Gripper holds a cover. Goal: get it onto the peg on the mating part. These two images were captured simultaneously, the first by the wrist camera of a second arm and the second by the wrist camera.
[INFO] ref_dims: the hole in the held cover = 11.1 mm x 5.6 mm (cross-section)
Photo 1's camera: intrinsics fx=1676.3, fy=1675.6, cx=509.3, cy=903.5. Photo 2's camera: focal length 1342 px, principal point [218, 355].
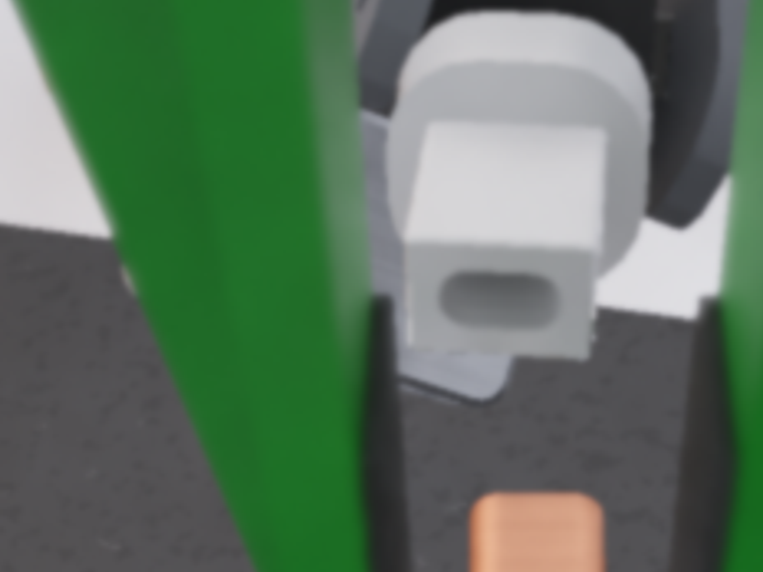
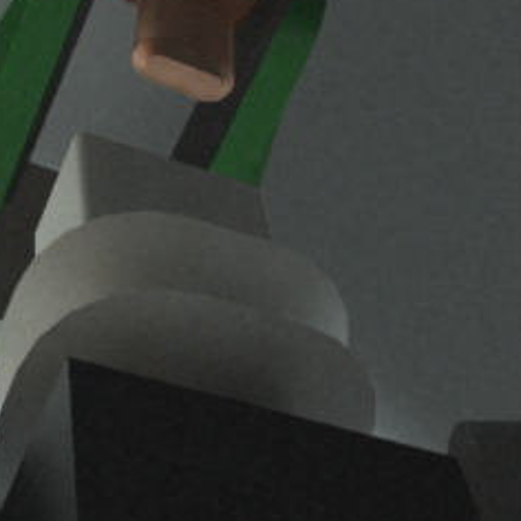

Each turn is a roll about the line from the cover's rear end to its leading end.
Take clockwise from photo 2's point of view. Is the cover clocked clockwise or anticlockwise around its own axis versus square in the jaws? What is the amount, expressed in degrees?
clockwise, 24 degrees

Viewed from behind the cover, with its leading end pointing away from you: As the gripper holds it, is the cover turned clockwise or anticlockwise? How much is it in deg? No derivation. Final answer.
clockwise, 24 degrees

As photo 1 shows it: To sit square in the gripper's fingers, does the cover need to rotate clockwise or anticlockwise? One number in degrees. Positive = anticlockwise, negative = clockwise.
-24

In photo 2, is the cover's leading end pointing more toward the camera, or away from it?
away

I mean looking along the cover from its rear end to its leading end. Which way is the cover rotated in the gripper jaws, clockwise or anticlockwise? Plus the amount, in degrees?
clockwise, 24 degrees
